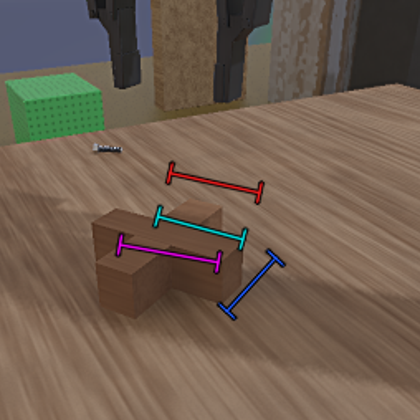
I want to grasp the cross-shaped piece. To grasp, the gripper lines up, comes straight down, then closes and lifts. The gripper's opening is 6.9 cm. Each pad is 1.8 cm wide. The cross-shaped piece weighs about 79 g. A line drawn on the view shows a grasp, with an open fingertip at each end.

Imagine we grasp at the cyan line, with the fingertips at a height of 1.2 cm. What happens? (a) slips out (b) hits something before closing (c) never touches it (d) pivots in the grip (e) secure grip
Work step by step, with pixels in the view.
Open fingertips: (157, 216) and (242, 239)
Way in: clear.
The fingers overlap it by 1.8 cm from their tips.
Width at the pads: 2.5 cm
Once gripped, the pads press on it head-on.
Weight: about 79 g
Center of mass: (165, 253), 4.7 cm horizontally from the middle of where it's gripped
The pads can hold that.
Answer: e
